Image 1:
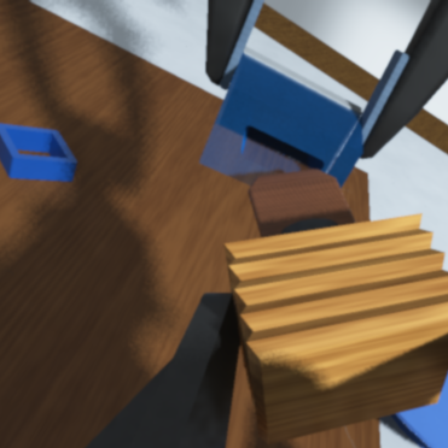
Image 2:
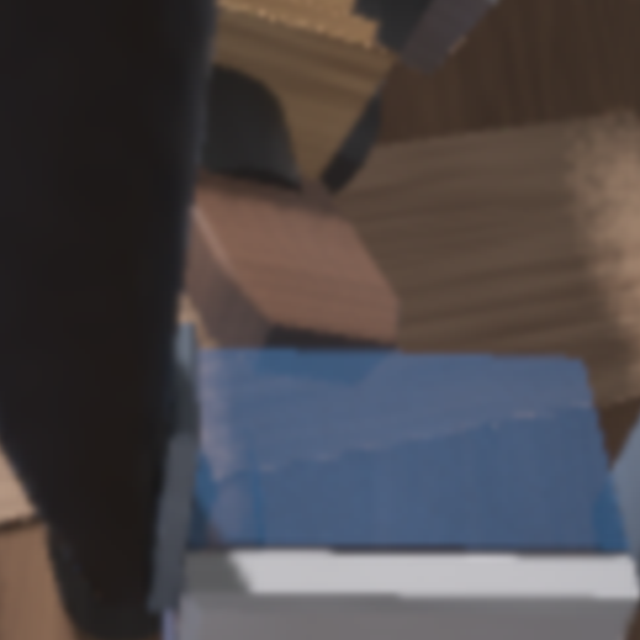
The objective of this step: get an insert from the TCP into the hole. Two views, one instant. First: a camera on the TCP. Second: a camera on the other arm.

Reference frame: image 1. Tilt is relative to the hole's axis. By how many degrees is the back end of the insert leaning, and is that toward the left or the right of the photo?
18°, toward the right.
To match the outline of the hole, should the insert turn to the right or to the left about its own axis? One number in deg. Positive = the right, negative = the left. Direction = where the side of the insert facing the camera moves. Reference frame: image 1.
26
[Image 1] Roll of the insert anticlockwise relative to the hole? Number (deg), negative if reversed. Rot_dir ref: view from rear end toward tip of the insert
26
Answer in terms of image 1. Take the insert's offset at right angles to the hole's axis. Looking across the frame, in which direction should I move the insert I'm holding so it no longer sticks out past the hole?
To the left.
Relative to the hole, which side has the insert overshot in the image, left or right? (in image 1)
Right
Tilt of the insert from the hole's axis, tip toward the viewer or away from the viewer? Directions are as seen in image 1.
Toward
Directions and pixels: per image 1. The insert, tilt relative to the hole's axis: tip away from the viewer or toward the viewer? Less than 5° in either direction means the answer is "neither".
neither
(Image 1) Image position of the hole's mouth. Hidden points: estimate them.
(280, 157)
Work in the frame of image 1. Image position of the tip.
(288, 182)
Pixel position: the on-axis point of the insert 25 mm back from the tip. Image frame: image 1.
(316, 260)
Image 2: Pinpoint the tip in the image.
(321, 356)
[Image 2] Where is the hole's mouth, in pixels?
(363, 444)
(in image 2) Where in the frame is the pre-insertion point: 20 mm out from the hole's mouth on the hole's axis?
(339, 282)
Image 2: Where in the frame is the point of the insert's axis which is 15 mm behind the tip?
(254, 242)
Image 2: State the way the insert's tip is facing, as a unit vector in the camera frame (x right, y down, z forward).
[0.32, 0.79, -0.52]
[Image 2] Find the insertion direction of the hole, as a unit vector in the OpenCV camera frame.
[0.00, 0.81, -0.58]
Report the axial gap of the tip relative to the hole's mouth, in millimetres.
9.8
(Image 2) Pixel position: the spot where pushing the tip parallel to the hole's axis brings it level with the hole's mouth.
(332, 439)
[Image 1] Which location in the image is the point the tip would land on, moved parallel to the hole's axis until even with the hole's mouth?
(291, 160)
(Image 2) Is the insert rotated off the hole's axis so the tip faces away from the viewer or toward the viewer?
Away
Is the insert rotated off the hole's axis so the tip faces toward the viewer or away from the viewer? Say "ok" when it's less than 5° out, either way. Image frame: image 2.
Away
